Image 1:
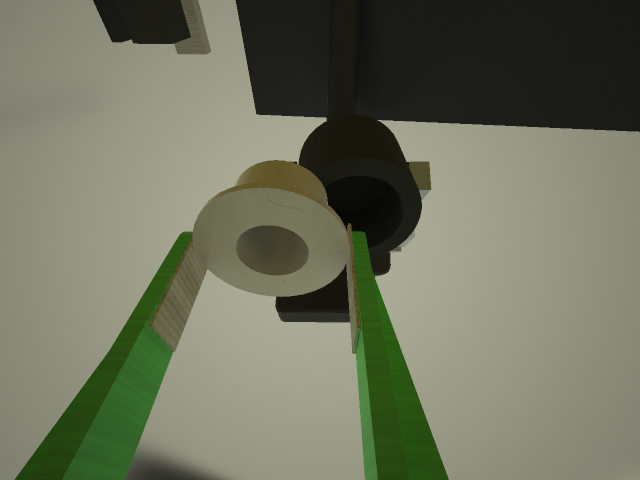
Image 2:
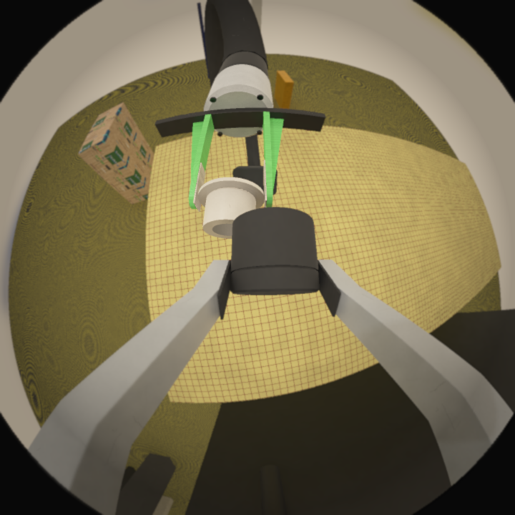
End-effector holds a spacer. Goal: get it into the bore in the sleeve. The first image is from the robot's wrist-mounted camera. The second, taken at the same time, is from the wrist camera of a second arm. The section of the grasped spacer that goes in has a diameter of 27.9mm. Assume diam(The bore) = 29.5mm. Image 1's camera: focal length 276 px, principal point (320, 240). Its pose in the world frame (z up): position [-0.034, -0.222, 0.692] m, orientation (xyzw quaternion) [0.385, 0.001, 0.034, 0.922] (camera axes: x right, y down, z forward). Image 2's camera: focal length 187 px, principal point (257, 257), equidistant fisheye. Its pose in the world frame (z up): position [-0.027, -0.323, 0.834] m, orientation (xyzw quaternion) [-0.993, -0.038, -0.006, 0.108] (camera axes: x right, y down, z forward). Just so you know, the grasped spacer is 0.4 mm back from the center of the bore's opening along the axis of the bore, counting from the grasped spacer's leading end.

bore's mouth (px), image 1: (355, 217)
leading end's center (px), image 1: (281, 202)
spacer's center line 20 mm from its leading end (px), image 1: (272, 251)
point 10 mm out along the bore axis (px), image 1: (358, 239)
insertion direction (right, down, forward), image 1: [0.02, -0.69, 0.73]
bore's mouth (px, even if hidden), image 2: (273, 226)
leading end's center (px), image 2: (229, 230)
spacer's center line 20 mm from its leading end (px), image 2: (231, 197)
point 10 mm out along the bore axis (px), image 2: (272, 208)
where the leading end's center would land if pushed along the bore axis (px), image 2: (229, 231)
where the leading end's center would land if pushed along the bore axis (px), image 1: (281, 202)
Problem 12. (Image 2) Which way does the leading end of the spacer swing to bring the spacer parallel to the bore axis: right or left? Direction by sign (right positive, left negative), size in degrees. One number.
0.8
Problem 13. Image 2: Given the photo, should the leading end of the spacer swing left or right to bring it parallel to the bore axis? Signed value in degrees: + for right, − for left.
0.8
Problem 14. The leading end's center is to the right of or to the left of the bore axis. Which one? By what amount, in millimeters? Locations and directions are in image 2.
left, 22.6 mm
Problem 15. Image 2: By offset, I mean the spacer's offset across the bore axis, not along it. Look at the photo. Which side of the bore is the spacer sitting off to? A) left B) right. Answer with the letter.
A
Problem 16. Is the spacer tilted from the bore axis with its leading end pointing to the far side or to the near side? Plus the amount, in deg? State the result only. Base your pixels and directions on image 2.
far side, 0.6°
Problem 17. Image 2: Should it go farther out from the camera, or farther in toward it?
Farther in toward the camera, 6.5 mm.
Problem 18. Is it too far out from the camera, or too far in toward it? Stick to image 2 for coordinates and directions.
Too far out from the camera, 6.5 mm.
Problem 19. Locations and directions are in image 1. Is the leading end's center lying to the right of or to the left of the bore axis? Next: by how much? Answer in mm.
left, 22.9 mm
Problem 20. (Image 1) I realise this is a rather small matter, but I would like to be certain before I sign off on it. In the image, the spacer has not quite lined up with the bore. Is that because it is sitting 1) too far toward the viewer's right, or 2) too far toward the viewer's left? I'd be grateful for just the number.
2
